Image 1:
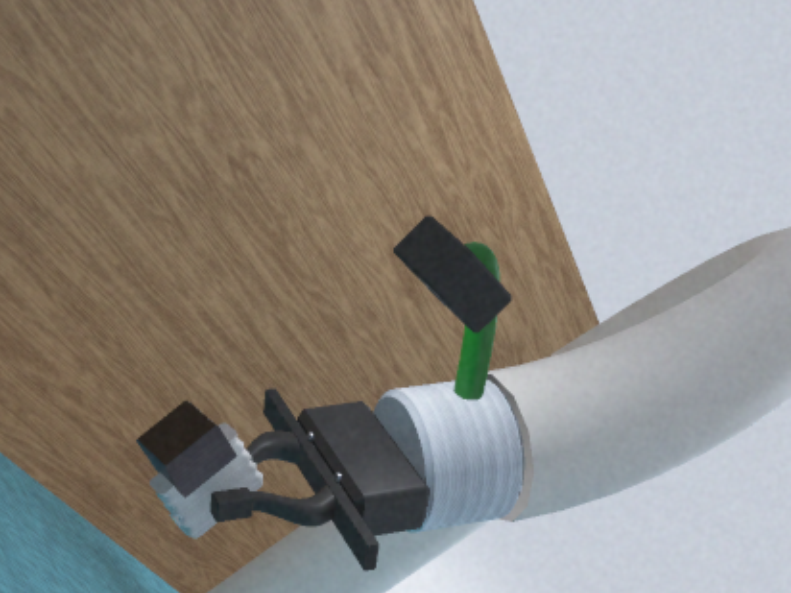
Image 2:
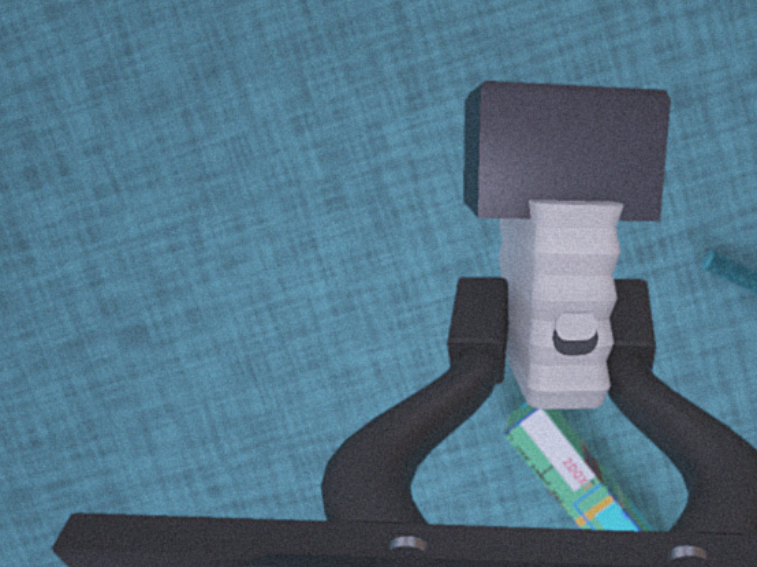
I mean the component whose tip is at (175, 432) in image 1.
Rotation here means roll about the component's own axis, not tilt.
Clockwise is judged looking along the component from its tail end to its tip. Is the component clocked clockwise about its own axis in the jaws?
Yes
